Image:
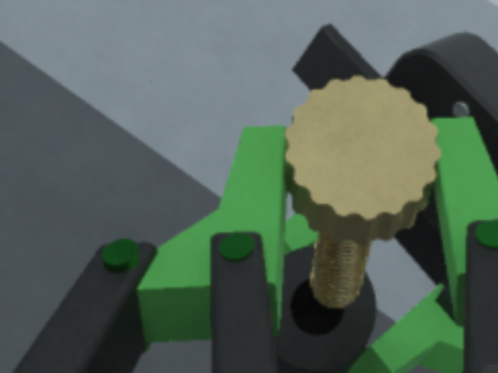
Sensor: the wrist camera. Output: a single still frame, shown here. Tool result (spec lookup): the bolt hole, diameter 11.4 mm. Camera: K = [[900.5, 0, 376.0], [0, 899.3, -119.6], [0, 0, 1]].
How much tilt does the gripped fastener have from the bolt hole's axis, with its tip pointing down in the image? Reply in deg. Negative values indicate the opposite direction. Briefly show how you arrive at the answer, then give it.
Tip at (335, 283)
50 mm back along its center line: (361, 153)
If it were straight, that would be at (362, 193)
The difference has a component of 40.9 px up in the image
At about 6.43 px/mm, that's 40.9 / 6.43 = 6.4 mm
Its tail end leans asin(6.4 / 50) = 7° that way, so its tip points down in the image
Answer: +7

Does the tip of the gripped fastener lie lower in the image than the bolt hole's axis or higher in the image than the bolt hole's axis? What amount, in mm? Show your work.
Tip at (335, 283), bolt hole at (317, 305)
Gap along the axis ≈ 17.2 mm
Pushed straight in, it lands at (329, 305)
Its miss has a component of 0.9 px up in the image
Scale that way ≈ 5.16 px/mm
Offset = 0.9 / 5.16 = 0.2 mm
Answer: higher, 0.2 mm

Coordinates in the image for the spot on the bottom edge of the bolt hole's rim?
(316, 335)

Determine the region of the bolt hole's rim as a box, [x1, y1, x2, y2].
[290, 276, 344, 335]

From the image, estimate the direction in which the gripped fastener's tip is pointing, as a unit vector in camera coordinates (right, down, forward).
[-0.11, 0.71, 0.69]

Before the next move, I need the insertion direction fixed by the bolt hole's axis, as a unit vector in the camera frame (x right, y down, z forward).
[-0.11, 0.62, 0.78]
